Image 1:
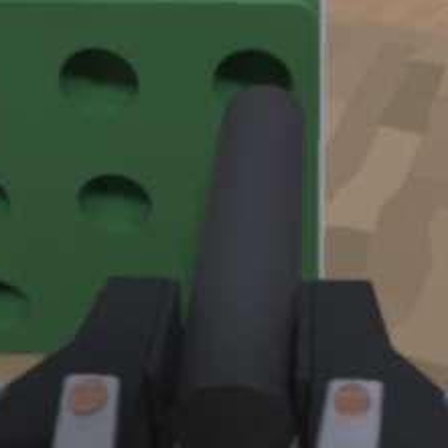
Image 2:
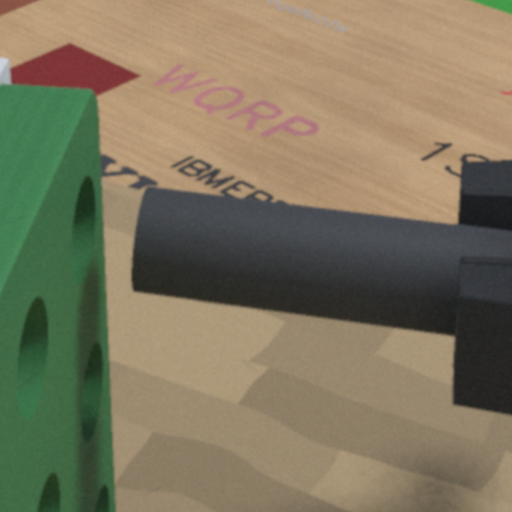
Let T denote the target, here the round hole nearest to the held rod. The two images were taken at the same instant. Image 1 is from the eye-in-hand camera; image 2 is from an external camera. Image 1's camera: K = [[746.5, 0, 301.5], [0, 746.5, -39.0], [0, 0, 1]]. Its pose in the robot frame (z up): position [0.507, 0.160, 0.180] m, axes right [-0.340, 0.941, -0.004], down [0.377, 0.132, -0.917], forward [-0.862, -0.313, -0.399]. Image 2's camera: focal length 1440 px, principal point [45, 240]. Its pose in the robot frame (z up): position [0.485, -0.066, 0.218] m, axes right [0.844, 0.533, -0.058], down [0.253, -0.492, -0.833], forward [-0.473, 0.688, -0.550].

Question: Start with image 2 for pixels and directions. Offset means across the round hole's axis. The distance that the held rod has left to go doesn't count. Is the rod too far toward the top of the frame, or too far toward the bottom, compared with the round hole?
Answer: Too far toward the bottom
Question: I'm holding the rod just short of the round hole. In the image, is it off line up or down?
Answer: down
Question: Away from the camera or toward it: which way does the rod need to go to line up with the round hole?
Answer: toward
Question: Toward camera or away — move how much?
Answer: 4.2 mm toward the camera.
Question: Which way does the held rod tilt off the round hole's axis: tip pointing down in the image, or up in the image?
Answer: up
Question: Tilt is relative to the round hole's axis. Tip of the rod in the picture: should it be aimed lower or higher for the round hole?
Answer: lower
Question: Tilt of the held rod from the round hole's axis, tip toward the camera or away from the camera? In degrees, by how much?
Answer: toward, 2 deg
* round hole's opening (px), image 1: [252, 84]
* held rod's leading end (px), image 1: [264, 119]
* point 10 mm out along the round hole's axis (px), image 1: [248, 110]
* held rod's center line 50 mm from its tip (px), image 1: [242, 328]
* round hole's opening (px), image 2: [84, 230]
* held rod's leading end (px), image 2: [141, 239]
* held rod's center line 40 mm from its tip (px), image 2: [387, 271]
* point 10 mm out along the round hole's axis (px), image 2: [144, 235]
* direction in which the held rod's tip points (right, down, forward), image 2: [-0.97, -0.13, 0.20]
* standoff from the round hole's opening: 8.9 mm
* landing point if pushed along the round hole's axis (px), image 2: [88, 234]
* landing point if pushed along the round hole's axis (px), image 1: [266, 95]
